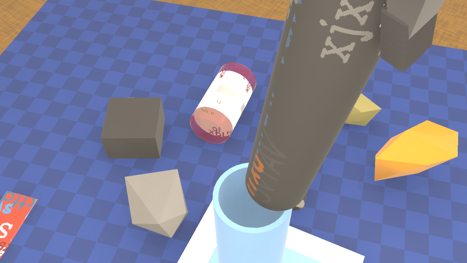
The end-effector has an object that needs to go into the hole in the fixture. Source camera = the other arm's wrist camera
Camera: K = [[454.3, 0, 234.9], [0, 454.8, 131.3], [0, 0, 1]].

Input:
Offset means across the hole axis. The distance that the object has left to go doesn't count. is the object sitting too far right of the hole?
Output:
yes
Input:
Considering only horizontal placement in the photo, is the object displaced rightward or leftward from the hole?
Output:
It's displaced rightward.
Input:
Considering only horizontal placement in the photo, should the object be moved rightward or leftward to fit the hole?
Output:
It should be moved leftward.
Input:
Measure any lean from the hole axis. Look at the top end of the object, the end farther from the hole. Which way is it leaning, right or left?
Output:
Right
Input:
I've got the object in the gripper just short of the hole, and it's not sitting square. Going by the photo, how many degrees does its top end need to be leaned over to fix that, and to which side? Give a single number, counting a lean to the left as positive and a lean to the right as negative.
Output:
7°
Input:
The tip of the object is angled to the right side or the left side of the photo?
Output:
It is angled to the left side.
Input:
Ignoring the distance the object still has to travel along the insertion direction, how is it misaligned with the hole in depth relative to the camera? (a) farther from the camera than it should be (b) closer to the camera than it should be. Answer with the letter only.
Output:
a
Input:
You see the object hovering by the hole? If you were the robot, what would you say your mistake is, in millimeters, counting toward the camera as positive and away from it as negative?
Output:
-6 mm
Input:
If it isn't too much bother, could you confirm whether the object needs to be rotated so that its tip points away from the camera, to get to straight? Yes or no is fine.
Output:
No
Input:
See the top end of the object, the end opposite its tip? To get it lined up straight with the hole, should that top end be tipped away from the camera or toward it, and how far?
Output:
Away from the camera, 6 degrees.
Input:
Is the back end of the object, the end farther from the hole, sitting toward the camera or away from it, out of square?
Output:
Toward the camera
